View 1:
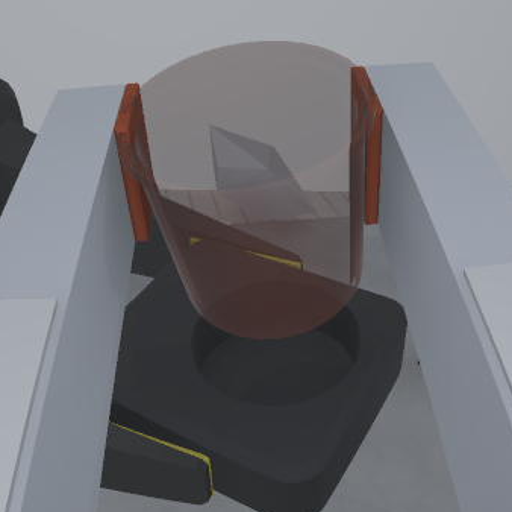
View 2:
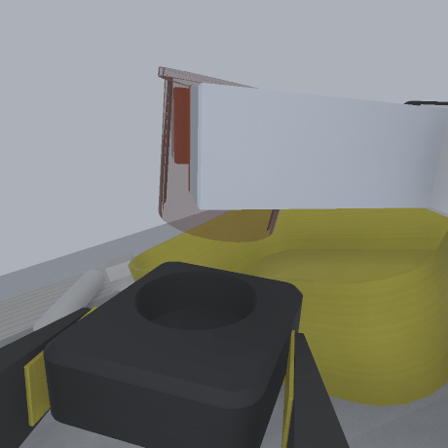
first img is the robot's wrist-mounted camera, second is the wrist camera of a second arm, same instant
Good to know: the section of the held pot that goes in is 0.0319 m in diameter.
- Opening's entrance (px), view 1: [275, 338]
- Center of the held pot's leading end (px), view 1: [273, 267]
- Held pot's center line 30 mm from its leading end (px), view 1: [247, 133]
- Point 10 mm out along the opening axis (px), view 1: [273, 304]
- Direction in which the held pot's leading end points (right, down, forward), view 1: [0.16, 0.80, 0.58]
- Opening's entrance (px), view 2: [198, 296]
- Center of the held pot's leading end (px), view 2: [218, 217]
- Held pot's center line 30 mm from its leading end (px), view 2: [237, 106]
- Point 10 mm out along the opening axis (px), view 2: [199, 265]
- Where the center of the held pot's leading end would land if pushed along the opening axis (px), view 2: [215, 294]
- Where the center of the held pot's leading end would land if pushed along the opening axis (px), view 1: [278, 355]

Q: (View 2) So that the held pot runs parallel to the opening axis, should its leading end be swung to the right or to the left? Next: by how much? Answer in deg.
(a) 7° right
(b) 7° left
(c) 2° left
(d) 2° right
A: a

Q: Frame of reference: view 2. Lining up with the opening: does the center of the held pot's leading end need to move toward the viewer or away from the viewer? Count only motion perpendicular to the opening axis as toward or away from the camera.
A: Toward

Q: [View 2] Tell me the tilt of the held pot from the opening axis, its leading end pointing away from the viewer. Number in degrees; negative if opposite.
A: +4

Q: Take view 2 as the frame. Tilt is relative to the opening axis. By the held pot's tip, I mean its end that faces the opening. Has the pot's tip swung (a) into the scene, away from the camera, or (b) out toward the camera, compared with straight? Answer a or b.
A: a
